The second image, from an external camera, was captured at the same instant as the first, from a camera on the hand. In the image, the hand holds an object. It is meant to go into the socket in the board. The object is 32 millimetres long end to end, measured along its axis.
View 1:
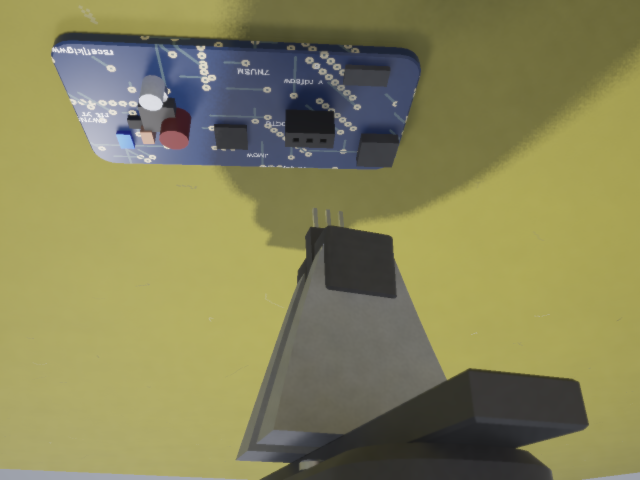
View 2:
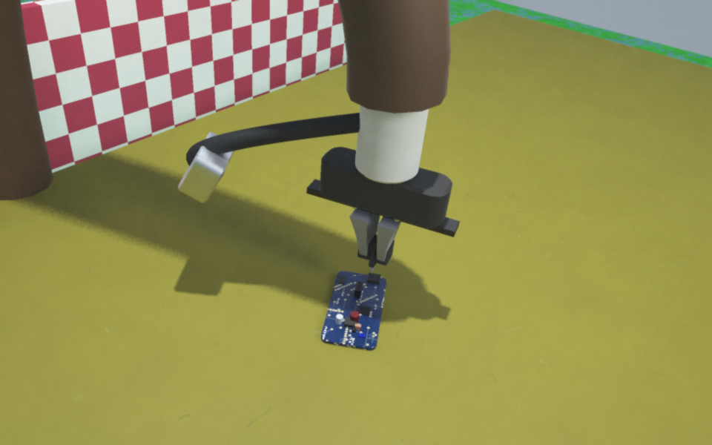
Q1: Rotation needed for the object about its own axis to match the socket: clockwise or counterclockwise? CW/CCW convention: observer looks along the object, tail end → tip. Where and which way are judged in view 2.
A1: Counterclockwise

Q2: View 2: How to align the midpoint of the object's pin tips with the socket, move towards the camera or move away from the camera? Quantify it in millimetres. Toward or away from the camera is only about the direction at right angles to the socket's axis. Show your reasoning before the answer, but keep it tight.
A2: View 2: tip at x=372, y=270, socket at x=359, y=285
View 1: tip at x=327, y=210, socket at x=309, y=140
Let g be the gap along the axis, d the offset away from view 2's camera, and s the offset to the right in view 2
s ≈ 9.6 mm
In view 2 it looks 14.3 mm out along the axis: 0.76 g + 0.65 d - 0.01 s = 14.3
In view 1 it looks 4.2 mm across the axis (right is positive): 1.0 d - 0.02 s = 4.2
Solving: g = 15.2 mm, d = 4.4 mm
=> 4.4 mm towards

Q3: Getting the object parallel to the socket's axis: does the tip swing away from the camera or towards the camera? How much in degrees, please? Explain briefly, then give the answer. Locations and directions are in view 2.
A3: Tip at x=372, y=270
30 mm back along its center line: x=375, y=240
If it were straight, that would be at x=376, y=241
The difference has a component of 0.8 px away from the camera
At about 0.74 px/mm, that's 0.8 / 0.74 = 1.1 mm
Its tail end leans asin(1.1 / 30) = 2° that way, so its tip points towards the camera
=> 2° away

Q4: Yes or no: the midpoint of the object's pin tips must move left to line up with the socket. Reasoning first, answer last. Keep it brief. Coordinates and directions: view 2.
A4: Tip at x=372, y=270, socket at x=359, y=285
Gap along the axis ≈ 15.2 mm
Pushed straight in, it lands at x=370, y=283
Its miss has a component of 11.3 px right
Scale that way ≈ 1.18 px/mm
Offset = 11.3 / 1.18 = 9.6 mm
=> Yes

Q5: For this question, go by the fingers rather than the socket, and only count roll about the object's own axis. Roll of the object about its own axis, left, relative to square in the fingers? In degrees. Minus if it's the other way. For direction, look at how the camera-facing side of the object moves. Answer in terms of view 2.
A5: 0
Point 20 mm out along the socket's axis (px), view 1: x=311, y=205
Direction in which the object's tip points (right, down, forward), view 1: [-0.06, -0.86, 0.50]
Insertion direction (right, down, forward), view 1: [-0.03, -0.87, 0.49]
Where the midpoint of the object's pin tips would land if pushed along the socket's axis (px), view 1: x=325, y=163
